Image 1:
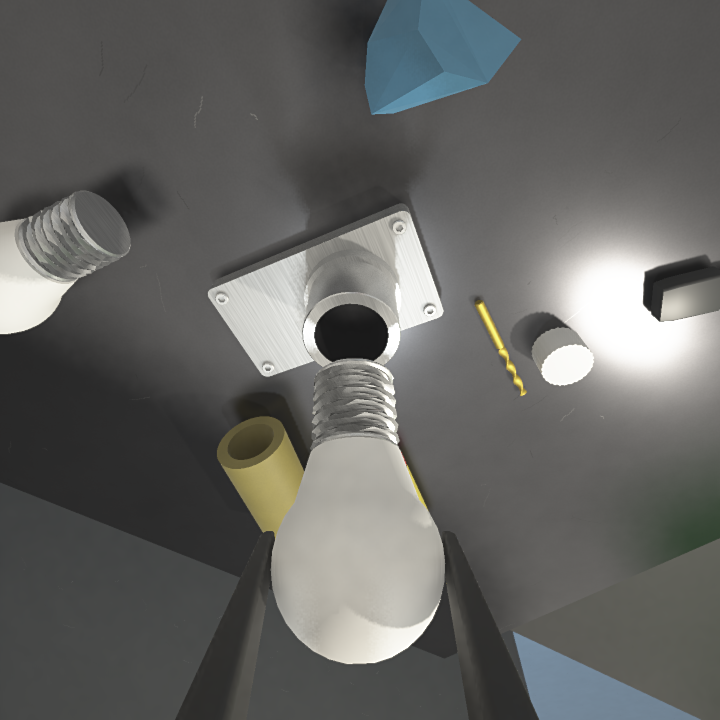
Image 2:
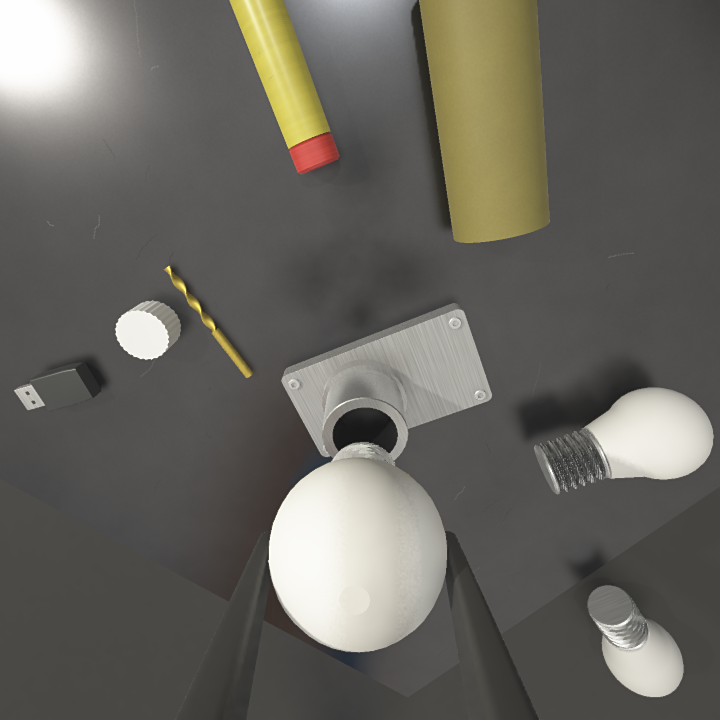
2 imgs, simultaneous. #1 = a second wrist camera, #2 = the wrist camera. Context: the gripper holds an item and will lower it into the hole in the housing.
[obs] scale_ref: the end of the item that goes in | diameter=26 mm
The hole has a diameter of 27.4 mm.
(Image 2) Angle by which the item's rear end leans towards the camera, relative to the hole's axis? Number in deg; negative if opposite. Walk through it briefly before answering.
Leading end at (362, 475)
50 mm back along its center line: (358, 540)
If it were straight, that would be at (364, 597)
The difference has a component of 47.7 px closer to the camera
At about 2.8 px/mm, that's 47.7 / 2.8 = 17.0 mm
Its rear end leans asin(17.0 / 50) = 20° that way, so its leading end points farther from the camera
Answer: 20
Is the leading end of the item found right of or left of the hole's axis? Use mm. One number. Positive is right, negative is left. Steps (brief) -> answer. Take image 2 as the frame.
Leading end at (362, 475), hole at (365, 435)
Gap along the axis ≈ 25.3 mm
Pushed straight in, it lands at (362, 436)
Its miss has a component of 2.5 px left
Scale that way ≈ 2.39 px/mm
Offset = 2.5 / 2.39 = 1.0 mm
Answer: -1.0
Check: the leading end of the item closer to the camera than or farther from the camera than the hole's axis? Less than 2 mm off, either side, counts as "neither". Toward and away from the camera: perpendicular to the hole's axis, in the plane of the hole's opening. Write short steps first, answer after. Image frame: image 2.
Image 2: leading end at (362, 475), hole at (365, 435)
Image 1: leading end at (353, 379), hole at (351, 336)
Let g be the gap along the axis, d the offset away from image 2's camera, and s the offset to the right in image 2
s ≈ -1.1 mm
In image 2 it looks 14.1 mm out along the axis: 0.55 g + 0.83 d = 14.1
In image 1 it looks 13.5 mm out along the axis: 0.54 g - 0.84 d + 0.04 s = 13.5
Solving: g = 25.4 mm, d = 0.2 mm
Answer: neither
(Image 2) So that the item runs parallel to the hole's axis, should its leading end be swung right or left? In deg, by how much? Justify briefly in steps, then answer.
Leading end at (362, 475)
50 mm back along its center line: (358, 540)
If it were straight, that would be at (364, 597)
The difference has a component of 4.6 px left
At about 3.88 px/mm, that's 4.6 / 3.88 = 1.2 mm
Its rear end leans asin(1.2 / 50) = 1° that way, so its leading end points right
Answer: left, 1°
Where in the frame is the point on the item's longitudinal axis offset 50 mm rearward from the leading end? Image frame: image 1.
(357, 545)
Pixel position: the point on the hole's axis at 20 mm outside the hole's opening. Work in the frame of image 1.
(350, 369)
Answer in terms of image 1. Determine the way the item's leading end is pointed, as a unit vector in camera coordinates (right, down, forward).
[-0.03, -0.82, 0.57]
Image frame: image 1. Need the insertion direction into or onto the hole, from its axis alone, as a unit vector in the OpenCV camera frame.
[0.00, -0.58, 0.81]
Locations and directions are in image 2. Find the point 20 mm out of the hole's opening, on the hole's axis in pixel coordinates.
(365, 465)
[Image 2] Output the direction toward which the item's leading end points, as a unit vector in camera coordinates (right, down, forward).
[0.03, -0.07, 1.00]
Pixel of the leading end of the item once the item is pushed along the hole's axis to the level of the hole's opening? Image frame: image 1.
(354, 336)
